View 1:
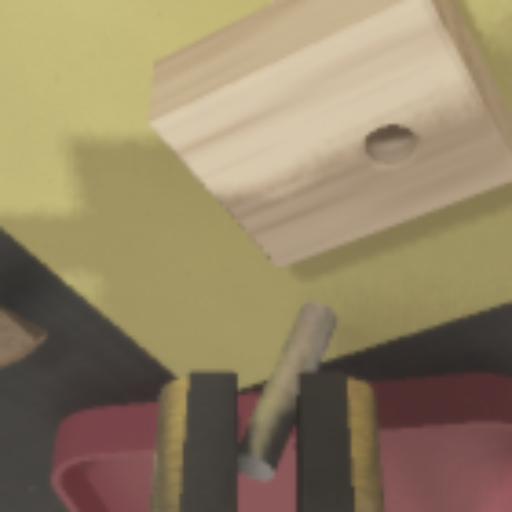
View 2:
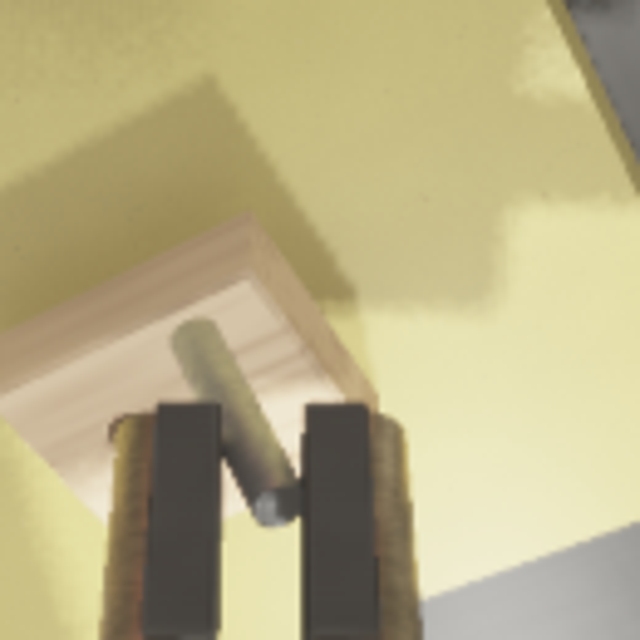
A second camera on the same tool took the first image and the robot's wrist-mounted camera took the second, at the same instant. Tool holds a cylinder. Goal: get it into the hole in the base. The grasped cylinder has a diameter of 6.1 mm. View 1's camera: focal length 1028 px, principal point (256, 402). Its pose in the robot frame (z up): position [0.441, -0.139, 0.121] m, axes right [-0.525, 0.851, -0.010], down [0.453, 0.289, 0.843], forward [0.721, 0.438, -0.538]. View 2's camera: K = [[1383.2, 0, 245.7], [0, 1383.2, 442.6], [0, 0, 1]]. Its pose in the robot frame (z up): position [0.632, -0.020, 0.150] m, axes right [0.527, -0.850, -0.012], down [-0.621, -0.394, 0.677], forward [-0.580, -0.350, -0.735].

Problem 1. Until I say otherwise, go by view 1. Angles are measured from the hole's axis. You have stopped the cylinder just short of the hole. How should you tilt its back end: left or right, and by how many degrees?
Right, 20°
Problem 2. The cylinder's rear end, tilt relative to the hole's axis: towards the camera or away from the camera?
Towards
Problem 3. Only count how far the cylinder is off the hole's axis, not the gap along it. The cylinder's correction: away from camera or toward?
Toward the camera.
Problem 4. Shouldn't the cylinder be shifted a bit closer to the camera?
Yes
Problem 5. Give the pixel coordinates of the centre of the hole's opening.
(391, 148)
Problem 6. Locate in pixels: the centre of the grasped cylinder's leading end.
(318, 315)
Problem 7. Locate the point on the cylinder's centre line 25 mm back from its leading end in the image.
(261, 447)
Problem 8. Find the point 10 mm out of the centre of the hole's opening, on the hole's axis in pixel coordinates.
(395, 201)
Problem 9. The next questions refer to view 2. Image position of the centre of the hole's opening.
(134, 436)
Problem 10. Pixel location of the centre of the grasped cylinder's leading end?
(194, 339)
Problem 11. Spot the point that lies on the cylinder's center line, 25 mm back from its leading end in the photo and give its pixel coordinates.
(269, 483)
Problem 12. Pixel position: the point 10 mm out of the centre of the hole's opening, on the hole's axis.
(128, 489)
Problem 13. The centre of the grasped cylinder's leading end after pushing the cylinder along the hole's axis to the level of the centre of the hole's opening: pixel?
(198, 286)
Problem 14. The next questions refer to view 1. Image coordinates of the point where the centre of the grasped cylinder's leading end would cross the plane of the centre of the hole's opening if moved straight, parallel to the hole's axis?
(317, 263)
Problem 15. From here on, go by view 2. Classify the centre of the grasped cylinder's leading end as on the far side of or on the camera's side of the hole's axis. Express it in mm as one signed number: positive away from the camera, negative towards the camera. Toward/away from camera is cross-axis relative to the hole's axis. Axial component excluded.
-26
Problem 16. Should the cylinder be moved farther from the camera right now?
Yes
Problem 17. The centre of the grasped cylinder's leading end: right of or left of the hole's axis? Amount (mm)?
Right, 6 mm
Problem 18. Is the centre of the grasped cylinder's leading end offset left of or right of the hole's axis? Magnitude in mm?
Right, 6 mm
